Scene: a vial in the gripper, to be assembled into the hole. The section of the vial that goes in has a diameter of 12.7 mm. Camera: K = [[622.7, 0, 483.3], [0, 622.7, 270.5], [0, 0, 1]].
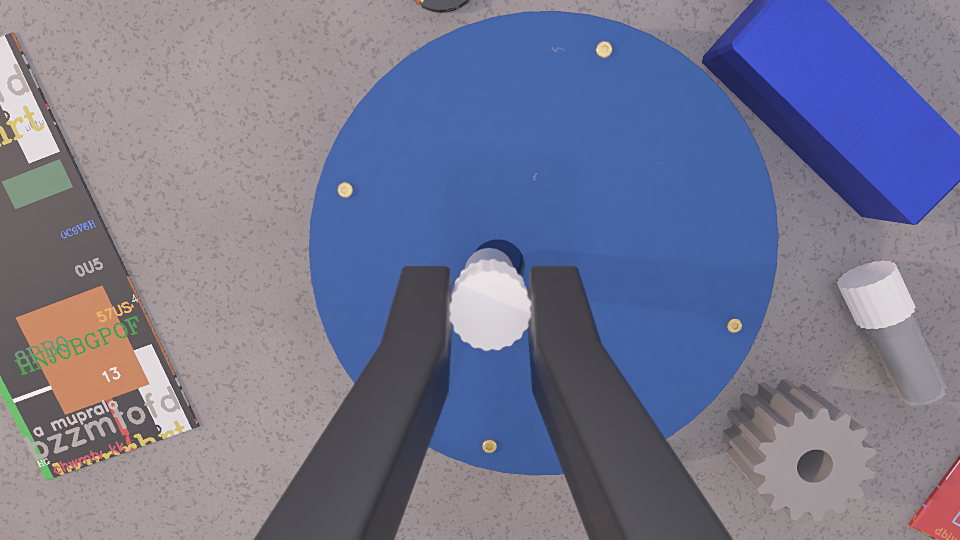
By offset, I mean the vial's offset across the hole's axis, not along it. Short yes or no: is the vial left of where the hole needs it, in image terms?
Yes

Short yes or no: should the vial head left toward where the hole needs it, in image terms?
No

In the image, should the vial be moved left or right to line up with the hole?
Right
